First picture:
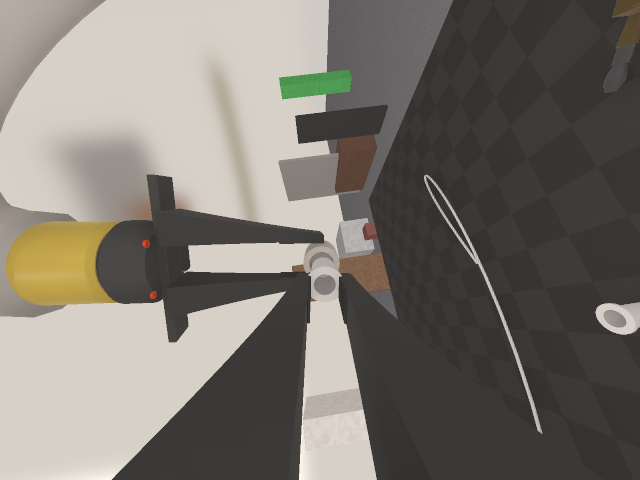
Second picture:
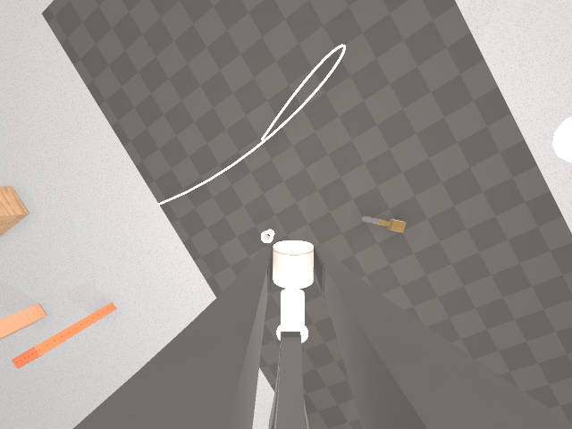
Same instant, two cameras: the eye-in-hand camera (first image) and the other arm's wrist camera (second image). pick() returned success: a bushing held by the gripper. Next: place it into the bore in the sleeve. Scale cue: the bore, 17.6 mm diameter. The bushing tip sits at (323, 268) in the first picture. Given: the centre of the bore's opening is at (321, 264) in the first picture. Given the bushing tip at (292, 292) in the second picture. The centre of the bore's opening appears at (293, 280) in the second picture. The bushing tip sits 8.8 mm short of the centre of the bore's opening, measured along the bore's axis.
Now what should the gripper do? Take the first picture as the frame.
It's lined up and straight, so slide it straight in.
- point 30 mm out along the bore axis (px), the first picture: (323, 279)
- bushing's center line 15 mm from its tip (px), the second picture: (292, 314)
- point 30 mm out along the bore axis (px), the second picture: (292, 324)
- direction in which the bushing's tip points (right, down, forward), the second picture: [0.00, -1.00, -0.08]
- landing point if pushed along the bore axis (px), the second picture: (292, 280)
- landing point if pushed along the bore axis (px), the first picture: (322, 264)
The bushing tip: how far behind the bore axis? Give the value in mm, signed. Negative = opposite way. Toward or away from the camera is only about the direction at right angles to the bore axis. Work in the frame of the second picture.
+1
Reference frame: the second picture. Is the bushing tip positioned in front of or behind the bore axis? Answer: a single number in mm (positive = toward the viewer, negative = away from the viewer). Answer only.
-1
